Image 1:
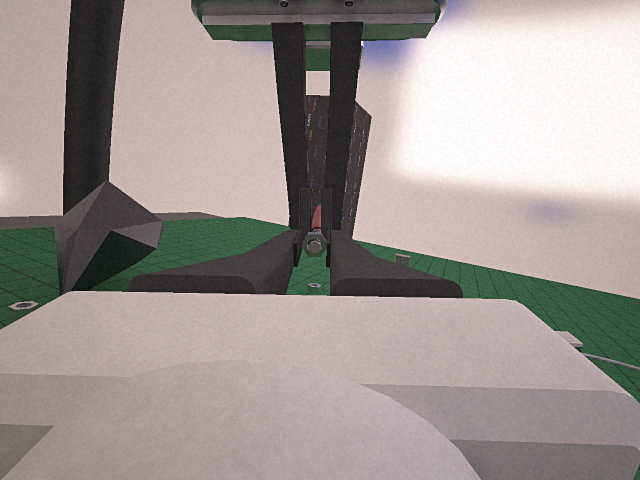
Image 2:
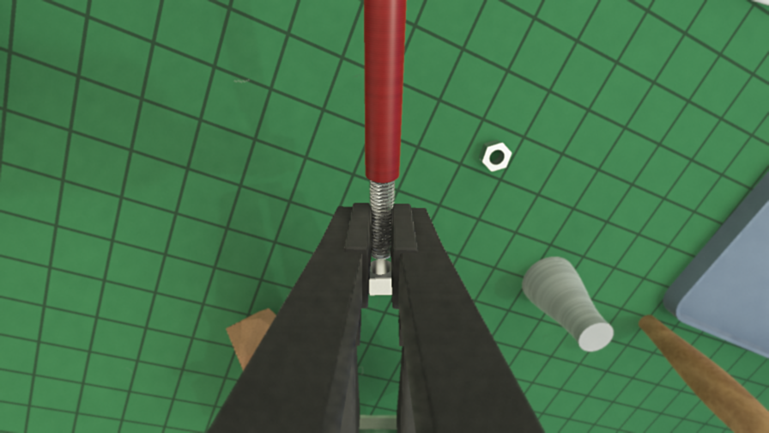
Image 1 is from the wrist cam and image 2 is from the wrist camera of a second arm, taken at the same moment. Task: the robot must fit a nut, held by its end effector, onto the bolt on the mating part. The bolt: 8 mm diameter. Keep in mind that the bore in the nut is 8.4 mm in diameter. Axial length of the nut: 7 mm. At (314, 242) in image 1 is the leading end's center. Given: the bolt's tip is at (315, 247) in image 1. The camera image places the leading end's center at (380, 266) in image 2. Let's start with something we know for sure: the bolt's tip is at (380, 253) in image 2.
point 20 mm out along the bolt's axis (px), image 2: (380, 296)
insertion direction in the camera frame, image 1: [0.04, -0.29, 0.96]
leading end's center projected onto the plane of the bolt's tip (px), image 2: (380, 260)
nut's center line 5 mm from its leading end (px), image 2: (380, 278)
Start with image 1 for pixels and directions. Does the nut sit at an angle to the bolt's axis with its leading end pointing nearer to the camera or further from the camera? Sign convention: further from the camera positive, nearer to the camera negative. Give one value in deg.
3
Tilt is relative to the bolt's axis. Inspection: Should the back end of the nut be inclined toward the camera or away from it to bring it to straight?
The back end should be inclined 3° away from the camera.
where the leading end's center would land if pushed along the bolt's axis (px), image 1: (314, 241)
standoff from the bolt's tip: 3 mm
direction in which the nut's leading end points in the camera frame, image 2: [-0.02, -0.86, -0.50]
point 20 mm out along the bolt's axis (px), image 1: (313, 259)
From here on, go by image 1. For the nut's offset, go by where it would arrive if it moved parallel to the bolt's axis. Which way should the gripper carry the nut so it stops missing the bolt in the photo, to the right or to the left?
It should carry it to the right.
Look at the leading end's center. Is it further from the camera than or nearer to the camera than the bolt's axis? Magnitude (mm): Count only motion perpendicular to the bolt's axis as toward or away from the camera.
nearer, 4 mm
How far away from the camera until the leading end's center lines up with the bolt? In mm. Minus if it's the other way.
4
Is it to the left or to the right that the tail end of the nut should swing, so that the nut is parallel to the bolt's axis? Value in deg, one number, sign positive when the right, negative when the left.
-2
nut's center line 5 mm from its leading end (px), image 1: (314, 245)
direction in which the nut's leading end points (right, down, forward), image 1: [-0.01, -0.25, 0.97]
